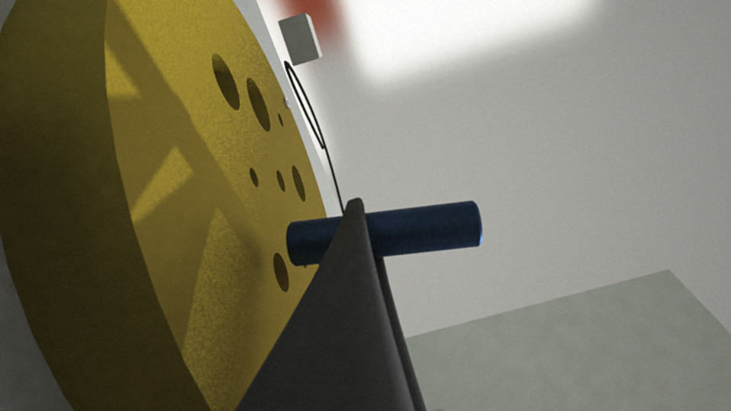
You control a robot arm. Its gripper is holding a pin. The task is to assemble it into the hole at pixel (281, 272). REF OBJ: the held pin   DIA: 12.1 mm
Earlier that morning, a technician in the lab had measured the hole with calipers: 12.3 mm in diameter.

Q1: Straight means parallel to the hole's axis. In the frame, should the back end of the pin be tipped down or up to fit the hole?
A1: up

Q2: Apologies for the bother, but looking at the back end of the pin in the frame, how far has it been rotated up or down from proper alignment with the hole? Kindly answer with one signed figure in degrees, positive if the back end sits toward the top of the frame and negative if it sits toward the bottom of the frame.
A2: -9°

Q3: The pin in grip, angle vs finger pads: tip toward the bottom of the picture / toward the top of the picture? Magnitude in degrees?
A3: 11° up

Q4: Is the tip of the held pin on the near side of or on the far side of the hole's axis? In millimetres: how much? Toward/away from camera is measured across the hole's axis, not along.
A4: 13.3 mm to the near side

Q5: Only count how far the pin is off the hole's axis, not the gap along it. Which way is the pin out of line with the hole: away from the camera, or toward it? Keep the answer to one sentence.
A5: It is out of line toward the camera.

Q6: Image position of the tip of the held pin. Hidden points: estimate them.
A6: (292, 244)

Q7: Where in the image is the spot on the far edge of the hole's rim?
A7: (287, 270)

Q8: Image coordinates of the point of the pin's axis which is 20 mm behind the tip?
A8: (365, 235)

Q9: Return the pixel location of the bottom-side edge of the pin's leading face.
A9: (294, 264)

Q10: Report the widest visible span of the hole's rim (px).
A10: 41

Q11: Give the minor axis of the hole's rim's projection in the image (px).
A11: 13

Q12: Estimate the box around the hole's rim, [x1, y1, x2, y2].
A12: [273, 252, 288, 292]

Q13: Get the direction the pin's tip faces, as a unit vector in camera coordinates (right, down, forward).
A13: [-0.99, 0.12, 0.08]

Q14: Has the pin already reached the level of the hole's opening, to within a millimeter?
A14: No

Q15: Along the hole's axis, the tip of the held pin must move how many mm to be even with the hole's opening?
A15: 9.0 mm

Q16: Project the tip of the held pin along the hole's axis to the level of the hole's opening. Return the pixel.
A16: (260, 253)

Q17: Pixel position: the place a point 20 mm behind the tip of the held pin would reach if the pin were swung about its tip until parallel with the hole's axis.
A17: (363, 224)
